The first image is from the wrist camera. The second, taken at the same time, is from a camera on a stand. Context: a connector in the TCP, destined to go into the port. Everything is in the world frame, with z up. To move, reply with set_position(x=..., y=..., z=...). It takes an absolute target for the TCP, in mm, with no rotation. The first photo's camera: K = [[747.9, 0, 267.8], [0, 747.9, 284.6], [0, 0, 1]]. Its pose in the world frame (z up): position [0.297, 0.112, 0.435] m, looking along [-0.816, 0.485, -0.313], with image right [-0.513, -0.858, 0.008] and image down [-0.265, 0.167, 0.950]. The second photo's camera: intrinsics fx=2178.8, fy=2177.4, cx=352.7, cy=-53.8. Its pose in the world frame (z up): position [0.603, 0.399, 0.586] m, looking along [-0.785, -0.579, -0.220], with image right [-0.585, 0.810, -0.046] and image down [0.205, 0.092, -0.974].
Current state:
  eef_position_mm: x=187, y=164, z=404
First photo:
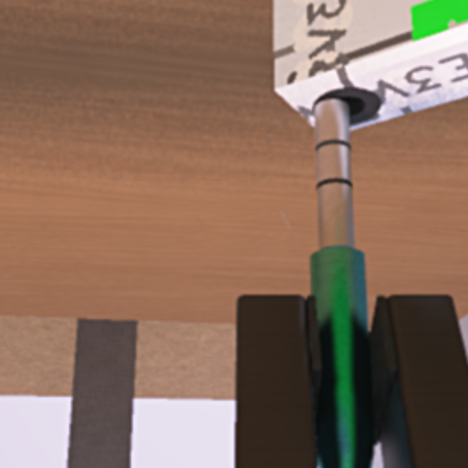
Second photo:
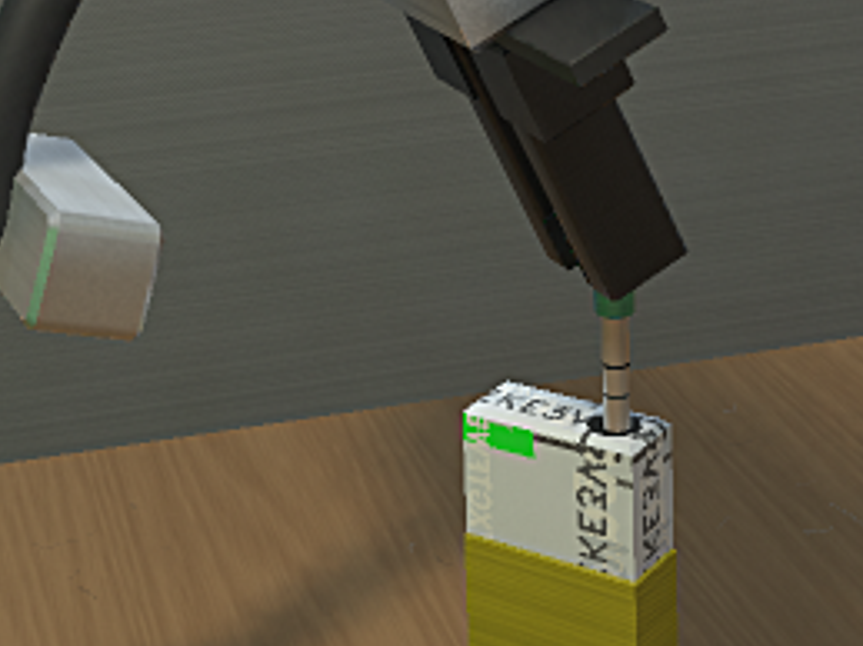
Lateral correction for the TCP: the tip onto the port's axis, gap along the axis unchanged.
set_position(x=185, y=162, z=404)

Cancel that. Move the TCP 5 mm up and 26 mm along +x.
set_position(x=213, y=164, z=409)
